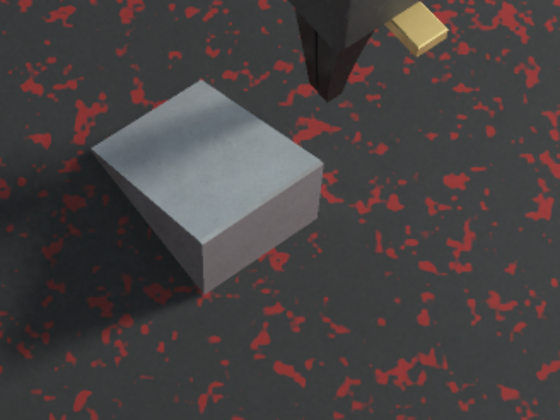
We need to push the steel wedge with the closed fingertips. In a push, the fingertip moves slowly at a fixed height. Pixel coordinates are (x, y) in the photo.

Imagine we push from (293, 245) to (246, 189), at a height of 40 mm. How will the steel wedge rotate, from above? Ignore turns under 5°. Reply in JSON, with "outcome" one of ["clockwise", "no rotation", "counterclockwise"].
{"outcome": "no rotation"}
